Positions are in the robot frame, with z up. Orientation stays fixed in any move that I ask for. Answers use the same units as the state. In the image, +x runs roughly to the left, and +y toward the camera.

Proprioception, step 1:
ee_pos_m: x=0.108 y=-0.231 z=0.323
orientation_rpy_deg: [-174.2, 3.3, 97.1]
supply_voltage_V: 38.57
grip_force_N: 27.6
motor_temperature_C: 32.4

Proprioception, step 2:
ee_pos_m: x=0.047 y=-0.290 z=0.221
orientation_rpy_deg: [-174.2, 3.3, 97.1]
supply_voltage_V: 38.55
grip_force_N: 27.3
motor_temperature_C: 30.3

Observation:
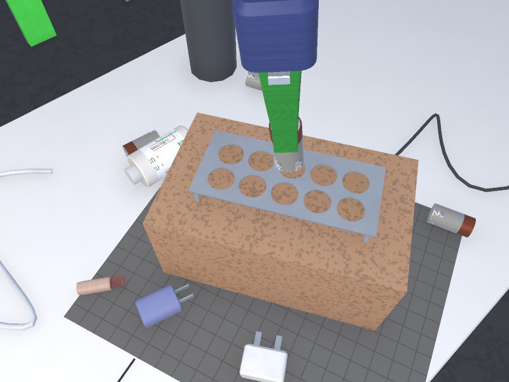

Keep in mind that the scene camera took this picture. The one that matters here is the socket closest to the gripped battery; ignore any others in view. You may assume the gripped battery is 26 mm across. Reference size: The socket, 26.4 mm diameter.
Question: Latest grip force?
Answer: 27.3 N
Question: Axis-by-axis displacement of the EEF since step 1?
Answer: x=-0.061 y=-0.059 z=-0.102
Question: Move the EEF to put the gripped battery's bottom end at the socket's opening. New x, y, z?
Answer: x=0.047 y=-0.283 z=0.178
